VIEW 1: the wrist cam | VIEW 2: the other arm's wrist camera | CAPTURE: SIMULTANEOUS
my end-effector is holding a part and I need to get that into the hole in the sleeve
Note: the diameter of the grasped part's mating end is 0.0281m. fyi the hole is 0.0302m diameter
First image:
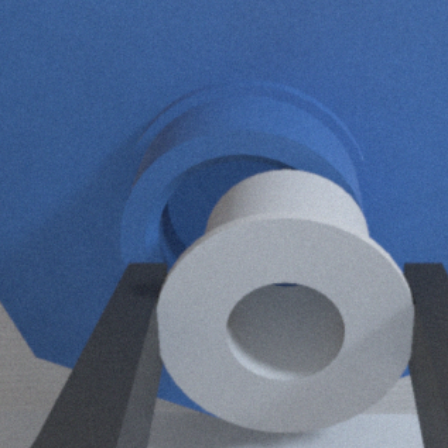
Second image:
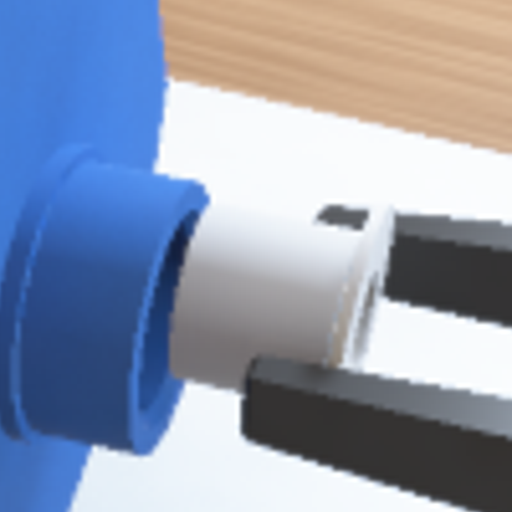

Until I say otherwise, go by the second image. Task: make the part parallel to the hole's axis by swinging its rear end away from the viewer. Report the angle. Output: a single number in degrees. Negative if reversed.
-0.3
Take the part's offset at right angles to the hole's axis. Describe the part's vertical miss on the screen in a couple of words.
Too far up
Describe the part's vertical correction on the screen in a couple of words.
Move it down
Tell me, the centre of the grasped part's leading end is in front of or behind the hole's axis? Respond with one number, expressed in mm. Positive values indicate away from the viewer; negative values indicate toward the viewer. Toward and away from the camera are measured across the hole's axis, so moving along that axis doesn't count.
5.4
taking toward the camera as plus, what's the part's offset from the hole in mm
-5.4 mm
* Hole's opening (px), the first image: [243, 245]
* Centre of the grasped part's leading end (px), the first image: [286, 244]
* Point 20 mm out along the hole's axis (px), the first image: [238, 306]
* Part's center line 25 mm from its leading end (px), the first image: [285, 327]
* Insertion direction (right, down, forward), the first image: [0.00, -0.46, 0.89]
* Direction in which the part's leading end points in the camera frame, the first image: [0.01, -0.48, 0.88]
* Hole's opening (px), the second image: [173, 320]
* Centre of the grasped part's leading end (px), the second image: [196, 290]
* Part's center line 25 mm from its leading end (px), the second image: [354, 326]
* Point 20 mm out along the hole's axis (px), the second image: [301, 347]
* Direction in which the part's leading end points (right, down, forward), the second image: [-0.94, -0.24, 0.23]
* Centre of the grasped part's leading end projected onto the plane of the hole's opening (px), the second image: [187, 289]
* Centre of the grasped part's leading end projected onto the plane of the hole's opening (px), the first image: [286, 240]
